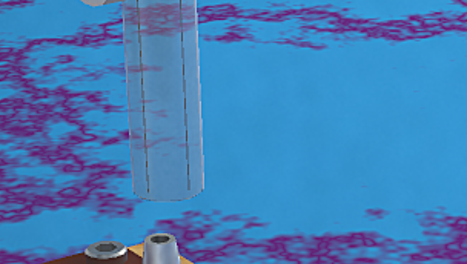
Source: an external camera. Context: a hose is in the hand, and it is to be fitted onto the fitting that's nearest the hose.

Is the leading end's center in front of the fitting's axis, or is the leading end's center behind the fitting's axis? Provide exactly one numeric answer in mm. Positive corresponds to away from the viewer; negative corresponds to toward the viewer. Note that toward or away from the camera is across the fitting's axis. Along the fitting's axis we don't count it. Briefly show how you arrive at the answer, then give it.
Leading end at [168, 189], fitting at [159, 239]
Gap along the axis ≈ 5.9 mm
Pushed straight on, it lands at [170, 229]
Its miss has a component of 9.2 px away from the viewer
Scale that way ≈ 2.78 px/mm
Offset = 9.2 / 2.78 = 3.3 mm
So: +3.3
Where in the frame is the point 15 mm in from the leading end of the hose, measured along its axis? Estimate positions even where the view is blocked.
[163, 85]
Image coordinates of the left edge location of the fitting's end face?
[144, 239]
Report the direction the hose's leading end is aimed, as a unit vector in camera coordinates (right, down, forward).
[0.03, 0.94, 0.35]
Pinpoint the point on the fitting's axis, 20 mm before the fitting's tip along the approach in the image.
[152, 99]
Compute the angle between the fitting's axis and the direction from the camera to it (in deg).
67
